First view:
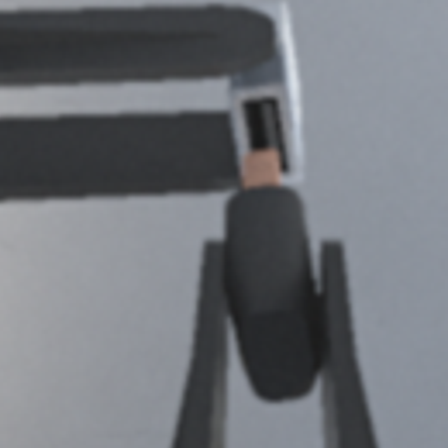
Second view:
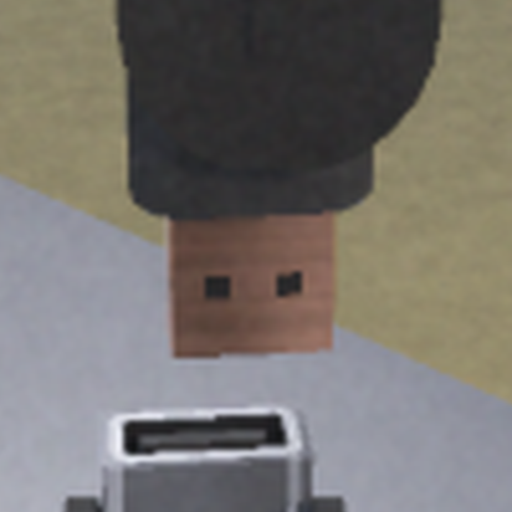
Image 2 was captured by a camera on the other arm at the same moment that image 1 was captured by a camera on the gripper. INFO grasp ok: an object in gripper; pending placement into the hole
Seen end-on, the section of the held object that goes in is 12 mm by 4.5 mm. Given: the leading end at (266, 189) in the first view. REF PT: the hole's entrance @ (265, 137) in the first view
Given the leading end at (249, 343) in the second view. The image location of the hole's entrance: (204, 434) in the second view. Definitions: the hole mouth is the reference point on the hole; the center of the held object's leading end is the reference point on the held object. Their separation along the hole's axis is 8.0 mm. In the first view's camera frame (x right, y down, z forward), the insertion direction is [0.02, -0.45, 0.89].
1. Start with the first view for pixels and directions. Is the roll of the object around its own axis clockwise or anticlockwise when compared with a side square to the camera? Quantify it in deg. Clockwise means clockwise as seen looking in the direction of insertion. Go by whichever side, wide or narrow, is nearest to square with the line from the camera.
5° anticlockwise
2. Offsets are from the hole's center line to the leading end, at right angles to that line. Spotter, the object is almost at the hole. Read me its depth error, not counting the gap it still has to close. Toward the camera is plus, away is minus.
-3 mm
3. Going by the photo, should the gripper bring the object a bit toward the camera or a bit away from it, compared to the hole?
A bit toward the camera, 3 mm.
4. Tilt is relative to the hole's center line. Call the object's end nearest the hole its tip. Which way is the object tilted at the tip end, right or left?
Left
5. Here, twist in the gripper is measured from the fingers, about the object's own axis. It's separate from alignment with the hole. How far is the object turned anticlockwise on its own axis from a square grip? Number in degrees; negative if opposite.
8
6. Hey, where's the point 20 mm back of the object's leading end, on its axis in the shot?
(272, 280)
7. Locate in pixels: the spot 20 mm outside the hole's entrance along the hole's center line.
(265, 219)
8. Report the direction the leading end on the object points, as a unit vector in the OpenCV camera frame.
[-0.02, -0.44, 0.90]
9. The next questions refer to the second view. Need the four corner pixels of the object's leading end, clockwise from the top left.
(167, 334), (324, 326), (334, 352), (171, 361)
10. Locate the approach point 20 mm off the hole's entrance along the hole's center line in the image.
(203, 195)
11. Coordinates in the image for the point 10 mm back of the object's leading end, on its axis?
(249, 219)
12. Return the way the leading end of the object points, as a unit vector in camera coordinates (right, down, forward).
[0.01, 0.93, 0.36]
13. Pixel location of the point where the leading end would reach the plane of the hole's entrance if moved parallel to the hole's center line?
(248, 435)
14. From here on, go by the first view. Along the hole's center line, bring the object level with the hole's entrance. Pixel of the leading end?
(266, 158)
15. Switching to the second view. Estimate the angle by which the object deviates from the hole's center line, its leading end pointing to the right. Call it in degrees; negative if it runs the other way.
0
